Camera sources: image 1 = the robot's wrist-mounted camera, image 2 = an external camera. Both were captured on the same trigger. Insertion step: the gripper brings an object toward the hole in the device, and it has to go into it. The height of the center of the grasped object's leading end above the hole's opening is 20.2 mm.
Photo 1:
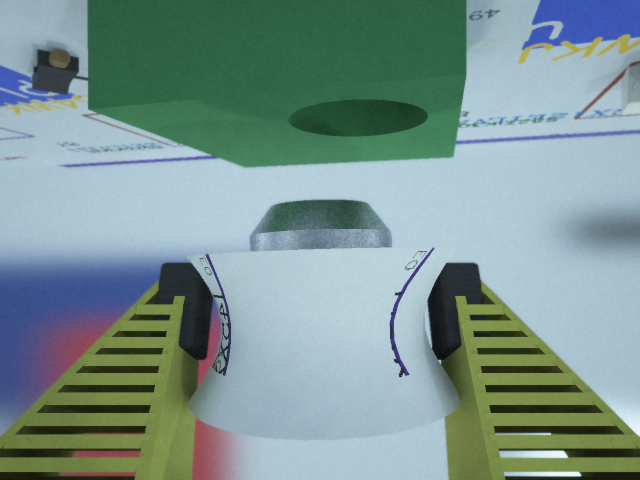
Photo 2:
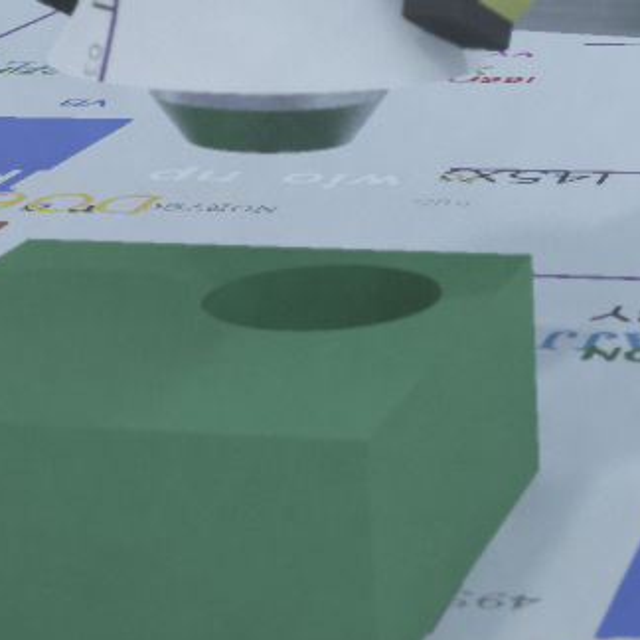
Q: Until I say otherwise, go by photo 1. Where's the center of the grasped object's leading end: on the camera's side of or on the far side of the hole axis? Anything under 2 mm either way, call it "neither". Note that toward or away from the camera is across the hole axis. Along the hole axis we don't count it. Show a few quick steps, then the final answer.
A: Photo 1: leading end at (319, 206), hole at (357, 120)
Photo 2: leading end at (269, 138), hole at (322, 296)
Let g be the gap along the axis, d the offset away from photo 1's camera, and s the offset to the right in photo 1
s ≈ -8.7 mm
In photo 1 it looks 18.6 mm out along the axis: 0.97 g + 0.25 d + 0.01 s = 18.6
In photo 2 it looks -5.7 mm across the axis (right is positive): -0.52 d + 0.86 s = -5.7
Solving: g = 20.1 mm, d = -3.4 mm
Answer: Camera's side
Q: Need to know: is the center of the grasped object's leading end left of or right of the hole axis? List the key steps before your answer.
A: Leading end at (319, 206), hole at (357, 120)
Gap along the axis ≈ 20.2 mm
Pushed straight in, it lands at (319, 117)
Its miss has a component of 38.0 px left
Scale that way ≈ 4.36 px/mm
Offset = 38.0 / 4.36 = 8.7 mm
Answer: Left
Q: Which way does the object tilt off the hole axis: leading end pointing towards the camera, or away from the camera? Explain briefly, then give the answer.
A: If it were straight, the object would be seen about 86° from end-on
It's seen about 82° from end-on
Its rear end leans 86 - 82 = 4° towards the camera, so its leading end points away from the camera
Answer: Away
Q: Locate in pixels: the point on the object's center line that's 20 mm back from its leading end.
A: (322, 295)
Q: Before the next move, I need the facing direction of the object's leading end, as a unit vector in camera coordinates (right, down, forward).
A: [-0.03, -1.00, 0.06]
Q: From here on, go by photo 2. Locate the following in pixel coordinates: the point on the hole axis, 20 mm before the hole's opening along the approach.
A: (313, 149)
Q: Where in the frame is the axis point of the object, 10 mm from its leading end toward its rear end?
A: (268, 63)
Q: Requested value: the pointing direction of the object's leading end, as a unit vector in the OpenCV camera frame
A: [-0.02, 0.95, 0.30]
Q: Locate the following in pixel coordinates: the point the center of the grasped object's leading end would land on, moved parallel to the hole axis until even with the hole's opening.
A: (279, 284)
